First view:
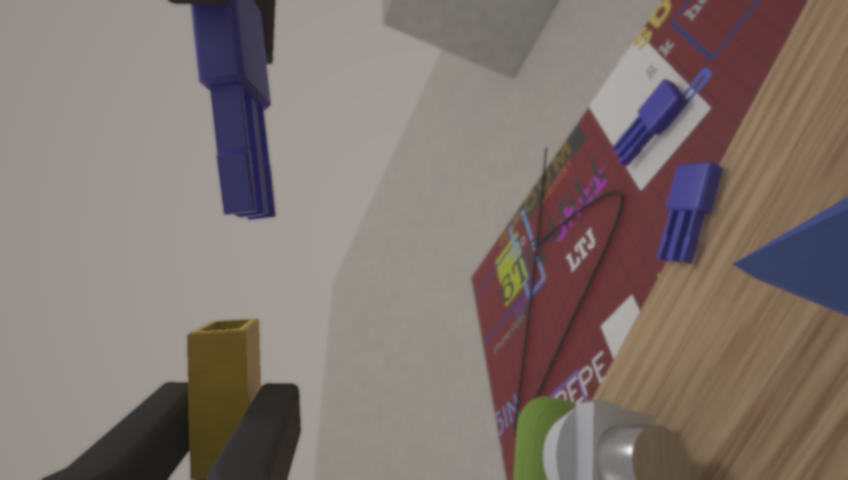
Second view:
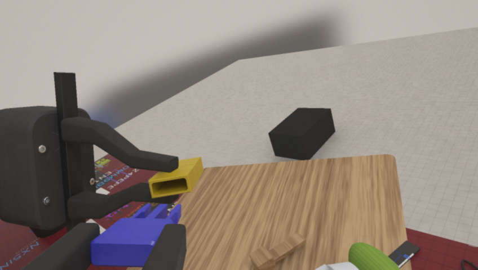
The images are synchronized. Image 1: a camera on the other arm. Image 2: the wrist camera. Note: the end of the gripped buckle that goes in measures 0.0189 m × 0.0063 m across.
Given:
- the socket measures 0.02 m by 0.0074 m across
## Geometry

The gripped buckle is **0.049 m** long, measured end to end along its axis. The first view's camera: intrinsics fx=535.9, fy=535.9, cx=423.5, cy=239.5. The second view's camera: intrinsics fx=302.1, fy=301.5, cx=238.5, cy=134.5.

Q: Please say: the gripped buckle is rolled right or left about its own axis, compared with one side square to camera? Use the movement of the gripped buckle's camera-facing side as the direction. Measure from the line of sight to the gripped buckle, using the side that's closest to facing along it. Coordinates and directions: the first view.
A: left
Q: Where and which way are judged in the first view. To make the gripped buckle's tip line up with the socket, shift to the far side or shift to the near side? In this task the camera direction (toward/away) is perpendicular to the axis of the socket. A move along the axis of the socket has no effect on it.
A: near side
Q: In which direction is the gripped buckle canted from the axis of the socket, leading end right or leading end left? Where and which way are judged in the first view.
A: right
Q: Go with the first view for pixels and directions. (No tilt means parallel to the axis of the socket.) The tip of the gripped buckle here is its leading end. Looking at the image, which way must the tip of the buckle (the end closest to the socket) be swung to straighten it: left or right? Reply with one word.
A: left
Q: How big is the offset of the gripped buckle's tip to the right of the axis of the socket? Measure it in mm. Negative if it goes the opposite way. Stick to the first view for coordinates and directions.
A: 5.6
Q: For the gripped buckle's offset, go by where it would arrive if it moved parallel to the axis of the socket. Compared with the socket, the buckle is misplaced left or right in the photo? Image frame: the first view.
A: Right
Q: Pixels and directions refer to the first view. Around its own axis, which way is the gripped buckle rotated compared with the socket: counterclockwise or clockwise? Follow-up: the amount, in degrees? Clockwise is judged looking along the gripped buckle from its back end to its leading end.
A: clockwise, 10°
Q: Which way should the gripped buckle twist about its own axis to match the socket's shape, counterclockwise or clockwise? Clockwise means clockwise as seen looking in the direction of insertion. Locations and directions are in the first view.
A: counterclockwise
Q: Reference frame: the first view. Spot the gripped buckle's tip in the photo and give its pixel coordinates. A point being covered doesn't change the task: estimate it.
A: (251, 215)
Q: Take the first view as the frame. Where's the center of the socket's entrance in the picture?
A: (227, 324)
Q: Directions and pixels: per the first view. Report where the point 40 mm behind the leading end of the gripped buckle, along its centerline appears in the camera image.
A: (231, 33)
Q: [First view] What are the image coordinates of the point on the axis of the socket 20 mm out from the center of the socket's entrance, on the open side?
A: (224, 228)
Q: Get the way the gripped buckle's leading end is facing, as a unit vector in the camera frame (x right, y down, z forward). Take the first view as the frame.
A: [0.12, 0.99, -0.03]
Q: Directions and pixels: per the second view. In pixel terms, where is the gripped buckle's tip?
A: (164, 210)
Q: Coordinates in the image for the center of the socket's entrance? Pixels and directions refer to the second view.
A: (169, 186)
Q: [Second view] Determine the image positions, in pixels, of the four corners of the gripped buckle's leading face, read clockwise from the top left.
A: (147, 203), (181, 204), (181, 216), (147, 215)
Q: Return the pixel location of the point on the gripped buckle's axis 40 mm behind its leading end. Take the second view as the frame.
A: (133, 243)
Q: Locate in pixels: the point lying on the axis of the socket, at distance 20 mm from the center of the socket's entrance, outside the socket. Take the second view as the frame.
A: (159, 198)
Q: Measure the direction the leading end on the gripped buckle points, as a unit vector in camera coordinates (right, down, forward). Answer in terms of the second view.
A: [0.03, -0.05, 1.00]
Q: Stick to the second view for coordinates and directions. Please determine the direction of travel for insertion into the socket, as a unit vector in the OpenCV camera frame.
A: [0.02, -0.13, 0.99]
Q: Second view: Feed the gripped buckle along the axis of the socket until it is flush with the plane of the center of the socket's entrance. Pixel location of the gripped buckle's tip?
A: (174, 195)
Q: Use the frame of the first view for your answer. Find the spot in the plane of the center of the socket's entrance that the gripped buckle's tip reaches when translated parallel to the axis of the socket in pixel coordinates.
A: (255, 322)
